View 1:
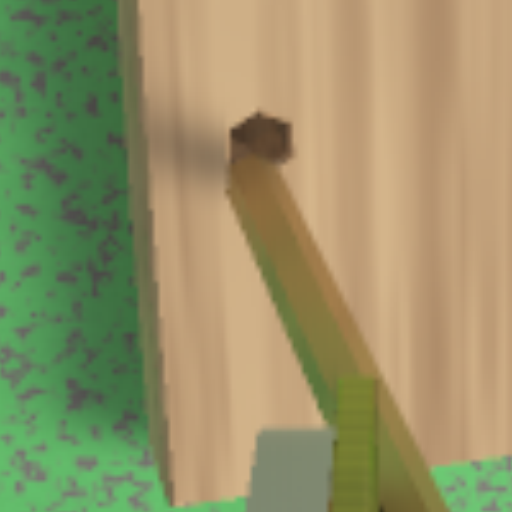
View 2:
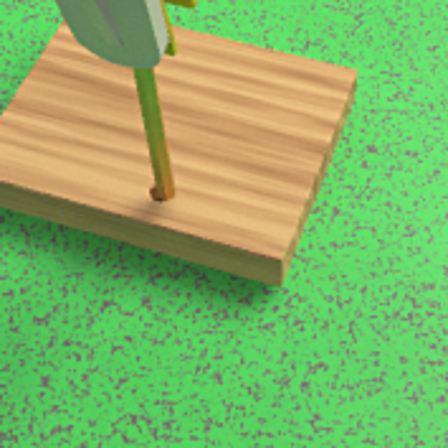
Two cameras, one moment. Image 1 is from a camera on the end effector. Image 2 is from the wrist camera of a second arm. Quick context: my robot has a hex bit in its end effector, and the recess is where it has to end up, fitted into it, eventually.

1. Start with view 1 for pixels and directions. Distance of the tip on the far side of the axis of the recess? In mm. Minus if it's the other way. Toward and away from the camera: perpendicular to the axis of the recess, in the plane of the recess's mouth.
1.6
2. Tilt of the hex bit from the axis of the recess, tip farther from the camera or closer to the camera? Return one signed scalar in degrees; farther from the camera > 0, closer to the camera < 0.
4
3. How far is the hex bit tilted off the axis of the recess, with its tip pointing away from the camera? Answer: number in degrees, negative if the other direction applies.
4
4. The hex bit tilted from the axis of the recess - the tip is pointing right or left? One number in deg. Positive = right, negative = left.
0
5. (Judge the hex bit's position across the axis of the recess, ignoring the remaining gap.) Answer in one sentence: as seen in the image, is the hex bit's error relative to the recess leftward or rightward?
Its error is leftward.
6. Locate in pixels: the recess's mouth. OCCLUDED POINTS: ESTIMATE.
[259, 143]
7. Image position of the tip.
[251, 179]
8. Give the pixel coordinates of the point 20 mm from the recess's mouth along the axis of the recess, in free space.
[323, 275]
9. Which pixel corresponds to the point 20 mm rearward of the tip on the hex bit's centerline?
[307, 299]
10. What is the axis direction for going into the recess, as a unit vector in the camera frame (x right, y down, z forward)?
[-0.29, -0.48, 0.83]
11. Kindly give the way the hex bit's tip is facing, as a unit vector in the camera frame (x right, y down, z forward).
[-0.27, -0.43, 0.86]
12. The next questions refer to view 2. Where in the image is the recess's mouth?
[159, 191]
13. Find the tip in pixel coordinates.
[167, 194]
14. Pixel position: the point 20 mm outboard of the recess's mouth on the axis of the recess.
[153, 127]
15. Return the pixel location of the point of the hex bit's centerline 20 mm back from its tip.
[154, 129]
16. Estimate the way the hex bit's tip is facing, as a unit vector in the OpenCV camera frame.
[0.06, 0.68, 0.73]
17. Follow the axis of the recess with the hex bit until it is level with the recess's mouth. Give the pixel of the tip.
[167, 197]
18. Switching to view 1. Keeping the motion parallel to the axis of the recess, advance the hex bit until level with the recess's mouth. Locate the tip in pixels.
[248, 172]
